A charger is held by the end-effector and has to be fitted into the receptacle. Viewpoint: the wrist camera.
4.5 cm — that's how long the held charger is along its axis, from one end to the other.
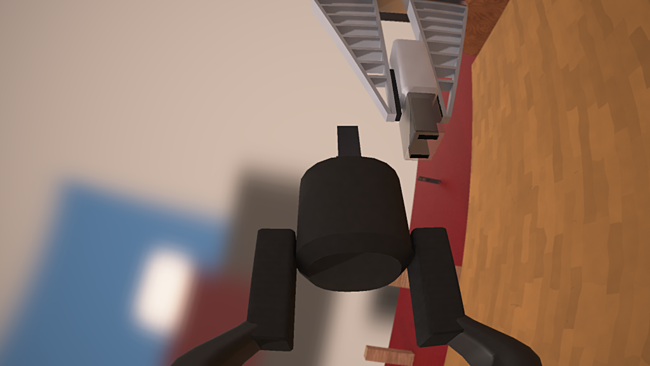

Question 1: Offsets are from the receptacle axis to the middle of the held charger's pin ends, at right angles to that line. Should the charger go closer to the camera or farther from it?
Farther
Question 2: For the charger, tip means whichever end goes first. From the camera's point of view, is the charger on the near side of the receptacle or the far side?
The near side.
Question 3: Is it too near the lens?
Yes
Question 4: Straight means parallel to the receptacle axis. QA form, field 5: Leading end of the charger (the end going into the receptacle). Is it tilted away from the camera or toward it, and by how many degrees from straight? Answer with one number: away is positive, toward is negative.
14°
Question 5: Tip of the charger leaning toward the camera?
No
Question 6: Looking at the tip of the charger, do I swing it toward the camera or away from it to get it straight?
Toward
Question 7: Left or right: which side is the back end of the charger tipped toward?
Right
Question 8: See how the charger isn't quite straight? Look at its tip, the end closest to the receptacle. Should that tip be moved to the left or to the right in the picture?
Right
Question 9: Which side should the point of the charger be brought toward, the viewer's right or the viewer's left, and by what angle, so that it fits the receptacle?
The viewer's right, 3°
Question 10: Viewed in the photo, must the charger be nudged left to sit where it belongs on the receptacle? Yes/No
No
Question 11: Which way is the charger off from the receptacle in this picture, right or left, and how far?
Left, 26.2 mm
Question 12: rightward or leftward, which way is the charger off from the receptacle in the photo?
leftward
